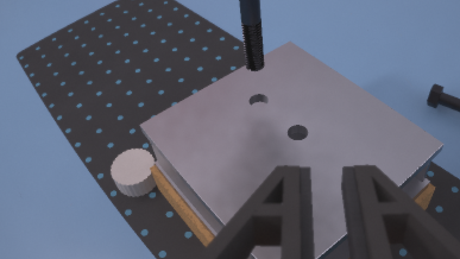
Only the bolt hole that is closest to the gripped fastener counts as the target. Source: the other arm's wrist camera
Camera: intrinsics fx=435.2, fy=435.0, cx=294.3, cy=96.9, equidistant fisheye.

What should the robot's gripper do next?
It's lined up and straight, so push it straight in.
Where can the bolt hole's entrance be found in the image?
(258, 100)
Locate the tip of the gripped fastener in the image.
(255, 66)
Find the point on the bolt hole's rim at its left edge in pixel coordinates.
(249, 101)
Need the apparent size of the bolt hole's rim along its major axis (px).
19
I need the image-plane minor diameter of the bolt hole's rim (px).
13
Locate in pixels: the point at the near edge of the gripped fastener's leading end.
(255, 71)
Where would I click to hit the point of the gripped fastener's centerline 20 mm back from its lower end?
(252, 39)
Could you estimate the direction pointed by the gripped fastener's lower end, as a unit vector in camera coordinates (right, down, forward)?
[0.01, 0.73, 0.68]
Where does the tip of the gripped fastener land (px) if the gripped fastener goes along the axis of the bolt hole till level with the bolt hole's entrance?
(258, 100)
